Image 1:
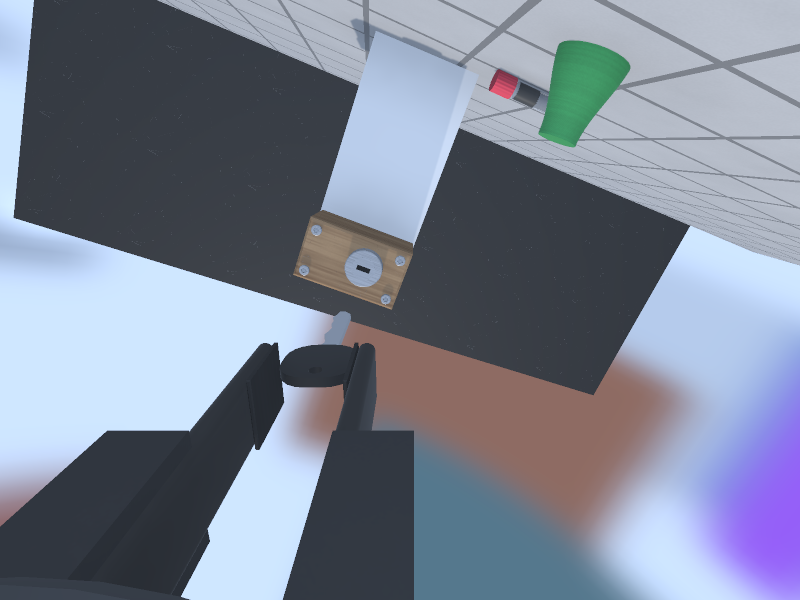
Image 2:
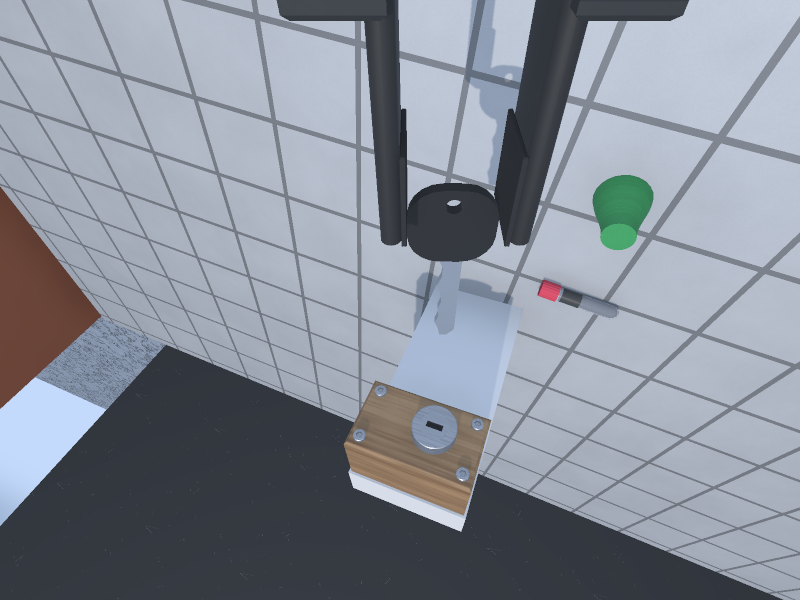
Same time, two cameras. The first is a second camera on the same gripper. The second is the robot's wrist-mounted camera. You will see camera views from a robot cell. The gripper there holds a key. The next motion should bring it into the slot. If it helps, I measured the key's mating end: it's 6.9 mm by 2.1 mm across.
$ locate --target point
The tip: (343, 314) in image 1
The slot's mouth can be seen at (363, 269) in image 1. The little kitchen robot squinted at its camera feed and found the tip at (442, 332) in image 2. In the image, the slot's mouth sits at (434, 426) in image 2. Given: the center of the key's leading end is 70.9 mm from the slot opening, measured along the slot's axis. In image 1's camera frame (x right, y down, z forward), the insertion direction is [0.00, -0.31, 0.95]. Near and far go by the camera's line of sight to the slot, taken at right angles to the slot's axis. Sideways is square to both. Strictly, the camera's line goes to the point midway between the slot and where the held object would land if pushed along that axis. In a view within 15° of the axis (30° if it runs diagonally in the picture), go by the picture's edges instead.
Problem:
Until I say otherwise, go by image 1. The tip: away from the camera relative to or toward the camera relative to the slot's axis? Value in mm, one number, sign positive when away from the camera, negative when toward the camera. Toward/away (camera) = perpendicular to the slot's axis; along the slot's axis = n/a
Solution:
+0.6
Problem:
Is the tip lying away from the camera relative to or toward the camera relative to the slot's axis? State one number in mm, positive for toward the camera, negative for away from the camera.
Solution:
-0.6
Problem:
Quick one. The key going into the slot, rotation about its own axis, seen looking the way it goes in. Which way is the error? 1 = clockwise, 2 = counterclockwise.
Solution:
2
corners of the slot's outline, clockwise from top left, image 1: (357, 264), (370, 269), (368, 273), (355, 269)
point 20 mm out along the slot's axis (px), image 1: (358, 278)
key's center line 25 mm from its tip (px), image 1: (331, 339)
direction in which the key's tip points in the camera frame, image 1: [0.00, -0.31, 0.95]
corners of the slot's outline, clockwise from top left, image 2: (427, 420), (443, 426), (441, 431), (425, 425)
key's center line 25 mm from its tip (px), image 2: (447, 278)
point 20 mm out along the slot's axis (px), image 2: (436, 404)
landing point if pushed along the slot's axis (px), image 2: (434, 427)
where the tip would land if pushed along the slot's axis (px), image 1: (362, 270)
